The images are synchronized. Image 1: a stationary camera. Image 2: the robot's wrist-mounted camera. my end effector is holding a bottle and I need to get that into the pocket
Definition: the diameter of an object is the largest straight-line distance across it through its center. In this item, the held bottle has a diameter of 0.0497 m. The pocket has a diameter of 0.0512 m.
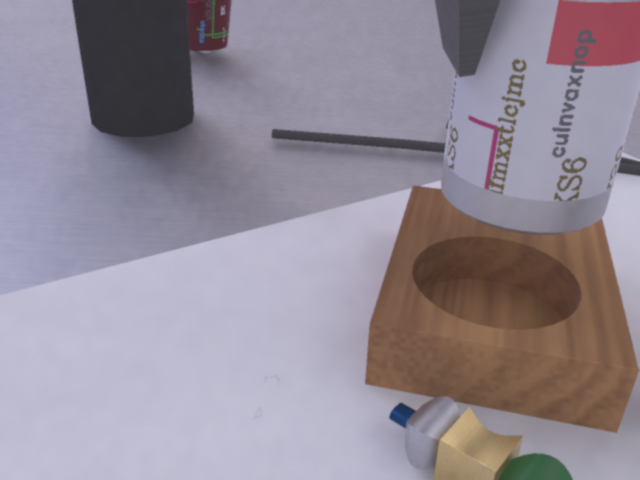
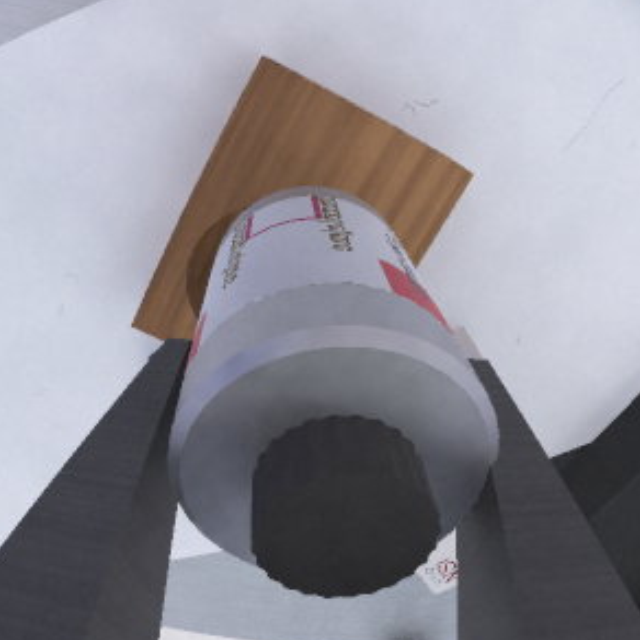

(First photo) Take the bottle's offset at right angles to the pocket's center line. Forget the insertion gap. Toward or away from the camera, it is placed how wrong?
Too far away from the camera
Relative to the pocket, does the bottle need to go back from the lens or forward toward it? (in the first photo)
Forward toward the lens, 15 mm.
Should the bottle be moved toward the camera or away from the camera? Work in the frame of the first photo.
toward the camera
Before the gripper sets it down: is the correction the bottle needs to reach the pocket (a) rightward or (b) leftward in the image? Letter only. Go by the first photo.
b
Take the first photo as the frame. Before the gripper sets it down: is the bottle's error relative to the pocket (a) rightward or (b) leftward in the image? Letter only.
a
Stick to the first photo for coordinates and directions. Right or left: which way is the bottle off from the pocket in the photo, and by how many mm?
Right, 3 mm
